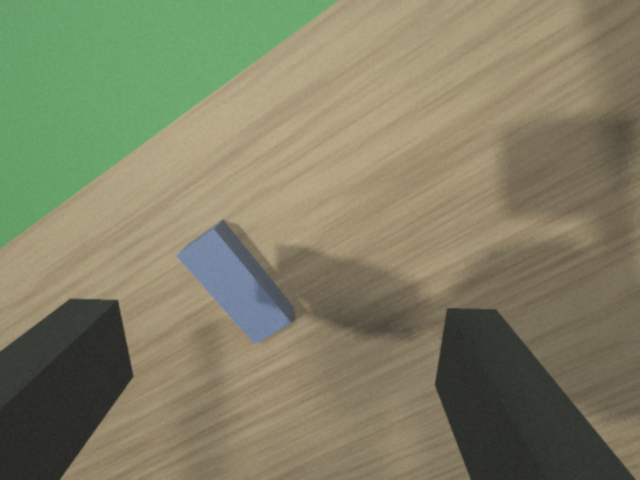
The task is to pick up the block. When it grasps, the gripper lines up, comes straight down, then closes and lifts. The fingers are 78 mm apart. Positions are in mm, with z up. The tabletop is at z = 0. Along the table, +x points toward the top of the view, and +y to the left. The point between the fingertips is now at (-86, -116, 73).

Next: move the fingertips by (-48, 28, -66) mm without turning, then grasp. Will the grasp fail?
Yes

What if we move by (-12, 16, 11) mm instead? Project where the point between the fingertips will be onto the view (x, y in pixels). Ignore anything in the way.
(209, 415)

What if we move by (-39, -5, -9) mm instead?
(307, 432)

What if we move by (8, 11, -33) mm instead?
(260, 259)

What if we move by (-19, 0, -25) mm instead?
(293, 344)
